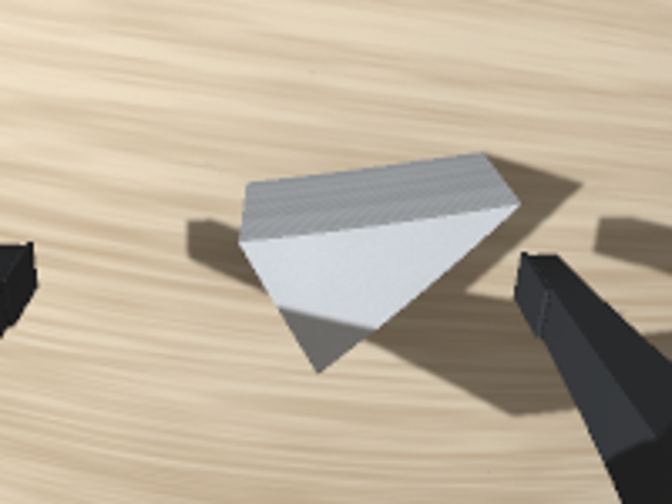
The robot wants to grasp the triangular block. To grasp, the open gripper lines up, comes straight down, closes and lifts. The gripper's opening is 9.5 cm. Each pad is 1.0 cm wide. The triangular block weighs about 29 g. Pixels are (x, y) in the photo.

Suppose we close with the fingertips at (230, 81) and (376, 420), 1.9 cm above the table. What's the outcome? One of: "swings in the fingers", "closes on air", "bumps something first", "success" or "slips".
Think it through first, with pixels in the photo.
Way in: clear.
The fingers overlap it by 1.3 cm from their tips.
Width at the pads: 3.5 cm
Once gripped, the pads press on it about 20° from head-on.
Weight: about 29 g
Center of mass: (353, 244), 1.1 cm horizontally from the middle of where it's gripped
The pads can hold that.
Answer: success
